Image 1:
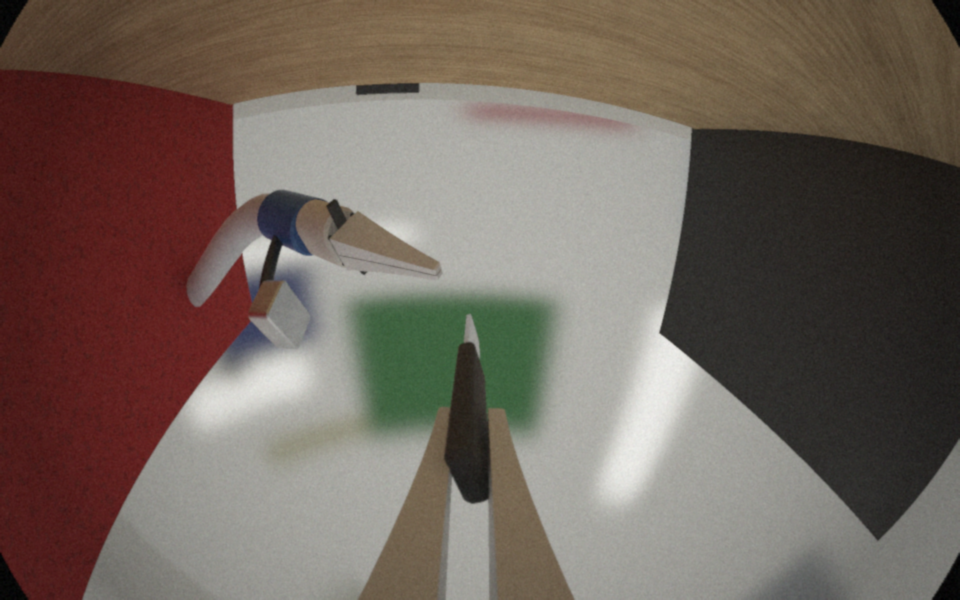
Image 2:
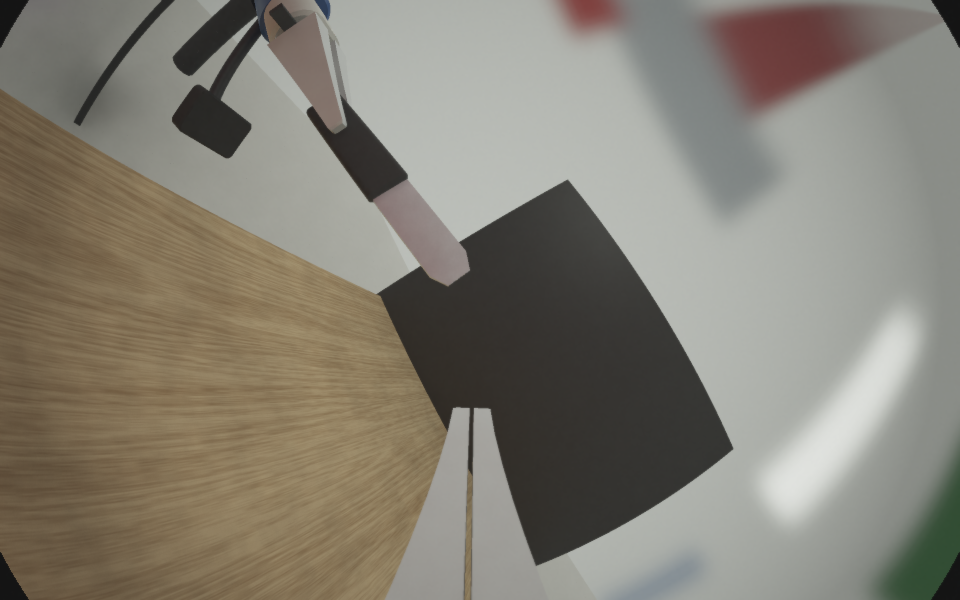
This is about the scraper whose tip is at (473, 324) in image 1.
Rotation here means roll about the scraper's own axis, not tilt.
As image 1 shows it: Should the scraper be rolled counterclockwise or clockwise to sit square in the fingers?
clockwise
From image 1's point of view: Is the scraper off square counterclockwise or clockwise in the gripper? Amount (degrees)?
counterclockwise, 18°
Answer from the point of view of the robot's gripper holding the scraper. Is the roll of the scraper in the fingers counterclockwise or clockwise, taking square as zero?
counterclockwise
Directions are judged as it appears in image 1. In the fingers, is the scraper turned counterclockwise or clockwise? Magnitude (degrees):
counterclockwise, 18°
